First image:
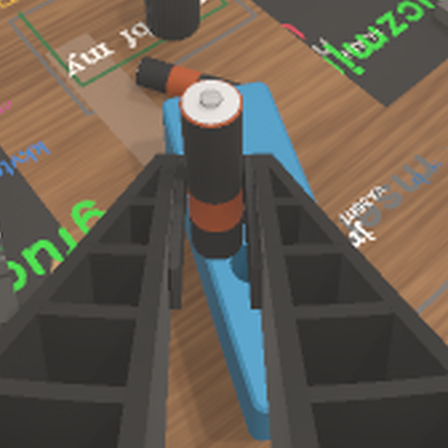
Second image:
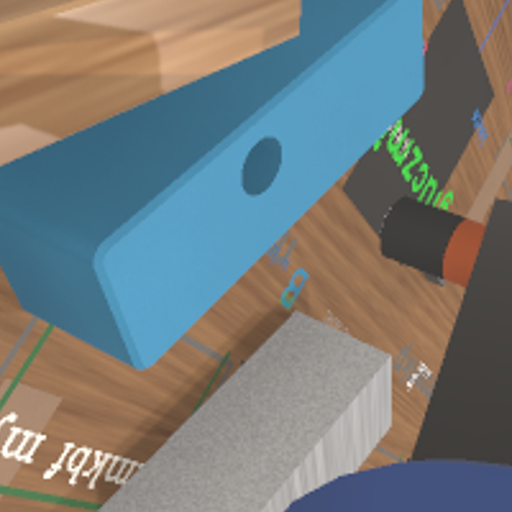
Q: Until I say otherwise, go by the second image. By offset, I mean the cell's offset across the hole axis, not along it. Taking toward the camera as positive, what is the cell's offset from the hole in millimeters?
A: 16.3 mm
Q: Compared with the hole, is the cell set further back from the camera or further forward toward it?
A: Further forward
